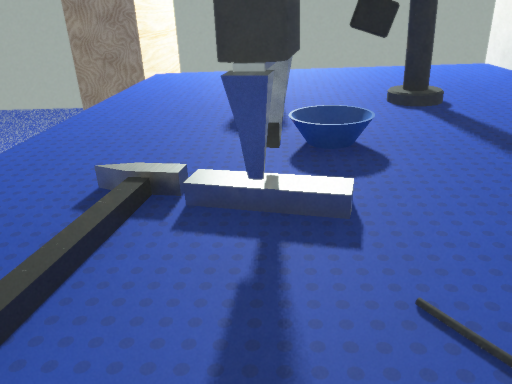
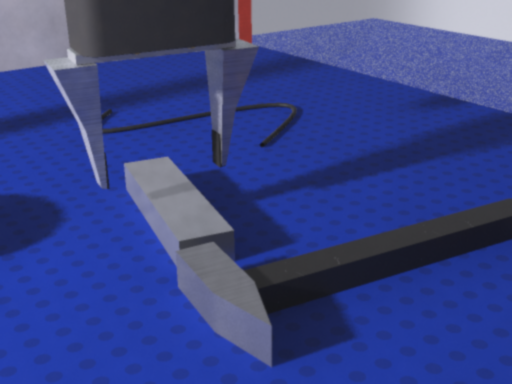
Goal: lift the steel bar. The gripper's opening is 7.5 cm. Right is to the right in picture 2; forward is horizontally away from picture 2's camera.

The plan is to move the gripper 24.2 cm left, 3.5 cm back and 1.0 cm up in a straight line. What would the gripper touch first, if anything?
Nothing
